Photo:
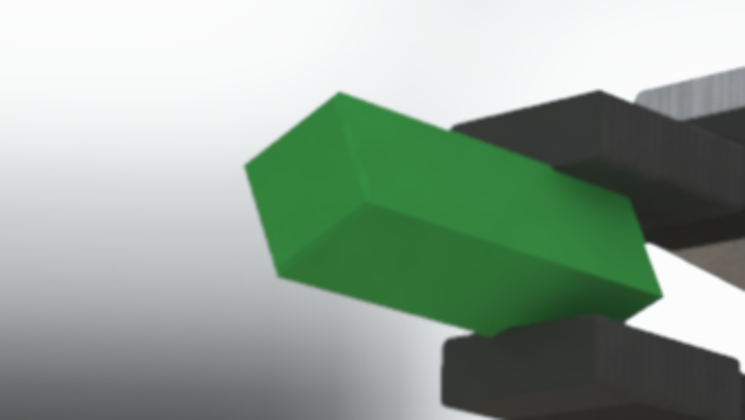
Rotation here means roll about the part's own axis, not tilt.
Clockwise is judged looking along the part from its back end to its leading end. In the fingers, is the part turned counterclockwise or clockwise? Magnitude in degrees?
Clockwise, 23 degrees

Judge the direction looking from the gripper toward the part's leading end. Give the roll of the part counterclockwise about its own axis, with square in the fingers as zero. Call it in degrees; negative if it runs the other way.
-23

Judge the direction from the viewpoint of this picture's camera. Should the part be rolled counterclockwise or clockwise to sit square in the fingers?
Clockwise

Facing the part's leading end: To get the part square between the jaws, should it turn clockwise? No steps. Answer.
Yes
